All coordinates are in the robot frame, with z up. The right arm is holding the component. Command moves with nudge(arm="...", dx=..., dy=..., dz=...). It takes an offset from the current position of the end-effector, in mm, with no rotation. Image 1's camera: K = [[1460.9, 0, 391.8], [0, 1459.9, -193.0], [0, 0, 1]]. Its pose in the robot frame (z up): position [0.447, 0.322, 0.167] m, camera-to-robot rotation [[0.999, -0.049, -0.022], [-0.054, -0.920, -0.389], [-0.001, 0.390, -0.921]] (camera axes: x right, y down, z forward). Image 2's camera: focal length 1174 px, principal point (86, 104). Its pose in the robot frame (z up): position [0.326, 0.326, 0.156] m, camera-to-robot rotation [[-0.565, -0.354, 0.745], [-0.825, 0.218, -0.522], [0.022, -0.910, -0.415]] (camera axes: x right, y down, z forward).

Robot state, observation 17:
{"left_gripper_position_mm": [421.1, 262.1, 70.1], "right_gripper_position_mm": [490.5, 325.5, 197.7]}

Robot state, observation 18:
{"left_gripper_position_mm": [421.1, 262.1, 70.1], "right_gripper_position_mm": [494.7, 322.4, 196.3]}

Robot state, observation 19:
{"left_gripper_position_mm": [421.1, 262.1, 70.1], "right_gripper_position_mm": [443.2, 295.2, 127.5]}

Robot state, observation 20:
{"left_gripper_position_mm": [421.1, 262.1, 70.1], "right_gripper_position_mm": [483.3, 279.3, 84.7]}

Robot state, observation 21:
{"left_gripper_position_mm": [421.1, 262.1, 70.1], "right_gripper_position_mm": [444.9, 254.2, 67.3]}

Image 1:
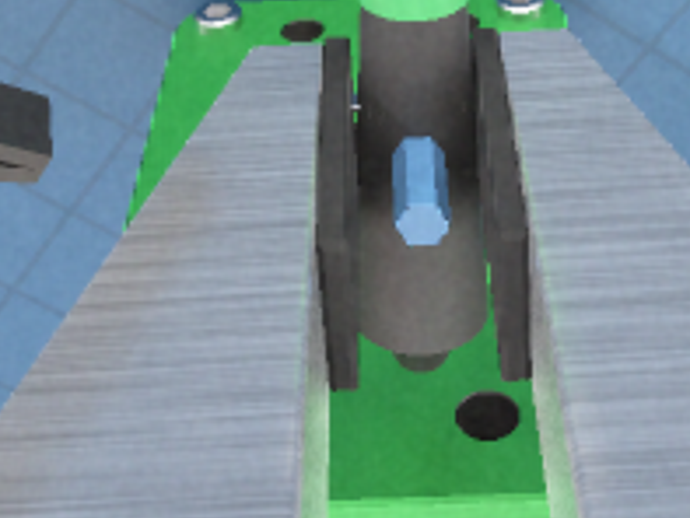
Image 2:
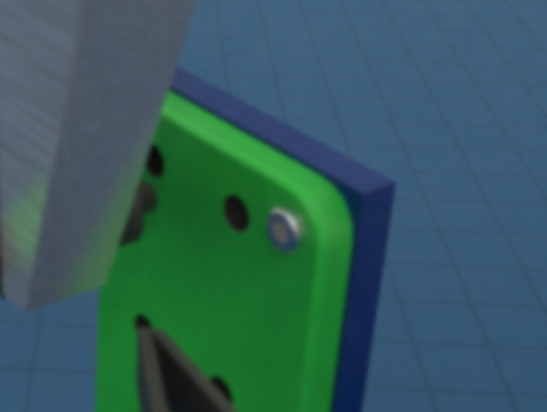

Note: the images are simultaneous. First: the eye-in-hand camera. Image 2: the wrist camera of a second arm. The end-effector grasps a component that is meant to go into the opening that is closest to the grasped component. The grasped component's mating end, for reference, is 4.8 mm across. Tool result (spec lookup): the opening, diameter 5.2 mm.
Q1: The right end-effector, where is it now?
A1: [444.9, 254.2, 67.3]
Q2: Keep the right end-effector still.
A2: nudge(arm="right", dx=0.0, dy=0.0, dz=0.0)
